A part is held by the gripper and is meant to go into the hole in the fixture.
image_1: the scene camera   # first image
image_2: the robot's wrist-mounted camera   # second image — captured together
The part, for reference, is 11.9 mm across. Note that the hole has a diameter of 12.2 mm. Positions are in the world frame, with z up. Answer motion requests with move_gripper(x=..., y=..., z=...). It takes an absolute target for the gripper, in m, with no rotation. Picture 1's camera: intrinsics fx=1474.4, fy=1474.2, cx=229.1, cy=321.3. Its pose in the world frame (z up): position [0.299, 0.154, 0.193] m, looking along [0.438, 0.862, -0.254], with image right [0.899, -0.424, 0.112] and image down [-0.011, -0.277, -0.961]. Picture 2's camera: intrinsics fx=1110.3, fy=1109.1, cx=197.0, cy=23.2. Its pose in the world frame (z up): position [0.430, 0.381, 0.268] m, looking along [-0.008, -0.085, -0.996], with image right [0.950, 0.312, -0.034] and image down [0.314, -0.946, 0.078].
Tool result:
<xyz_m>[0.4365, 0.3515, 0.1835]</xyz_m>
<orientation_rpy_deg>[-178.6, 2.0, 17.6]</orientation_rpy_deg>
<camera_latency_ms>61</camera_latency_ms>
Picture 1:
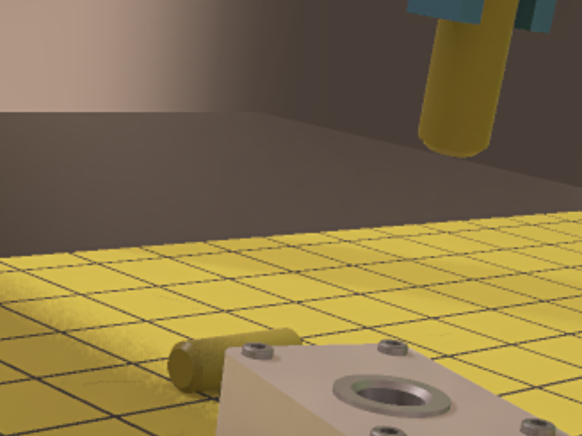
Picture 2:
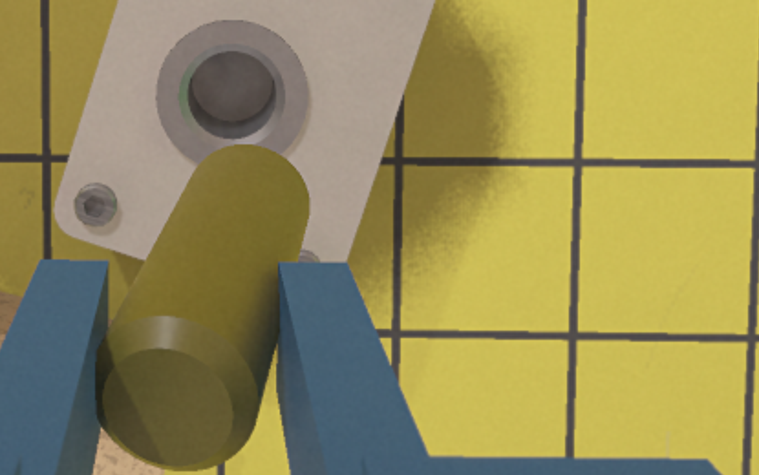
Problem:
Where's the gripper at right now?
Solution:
[0.4365, 0.3515, 0.1835]
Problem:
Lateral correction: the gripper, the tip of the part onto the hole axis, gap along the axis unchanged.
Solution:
move_gripper(x=0.4336, y=0.3541, z=0.1835)
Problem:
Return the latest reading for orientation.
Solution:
[-178.6, 2.0, 17.6]
